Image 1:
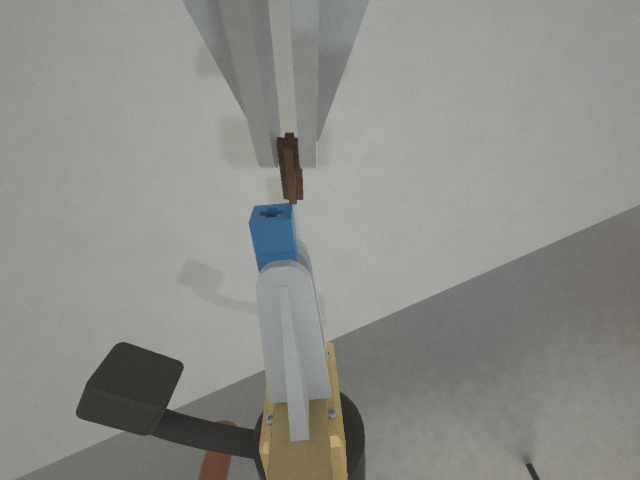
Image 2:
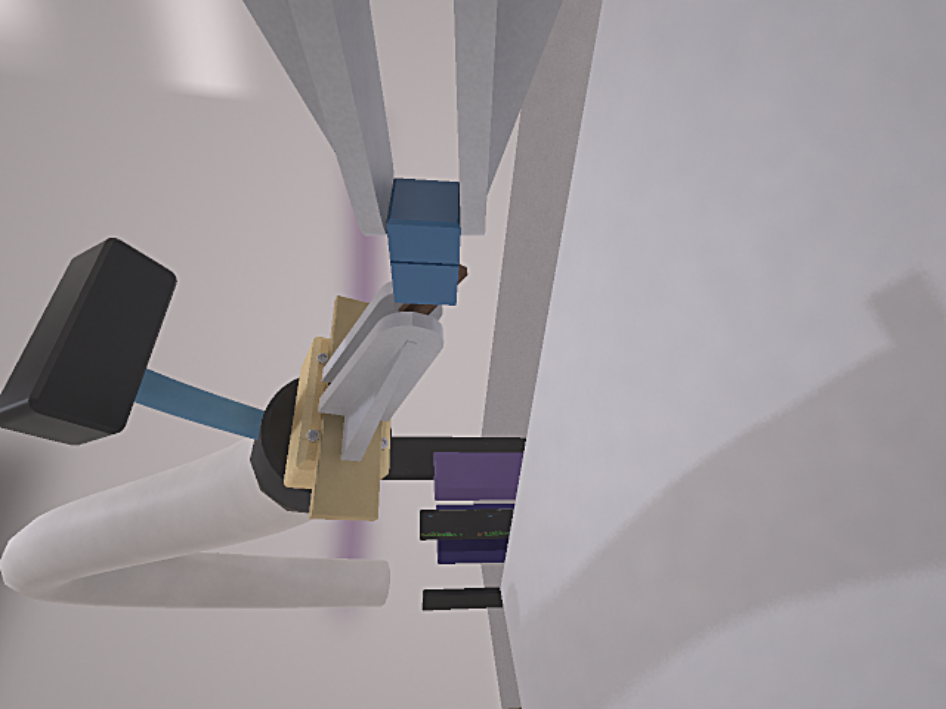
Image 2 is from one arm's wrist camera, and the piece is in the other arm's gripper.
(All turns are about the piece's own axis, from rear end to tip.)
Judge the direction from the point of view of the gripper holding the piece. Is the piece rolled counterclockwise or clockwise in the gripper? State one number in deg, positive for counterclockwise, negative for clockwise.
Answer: 0
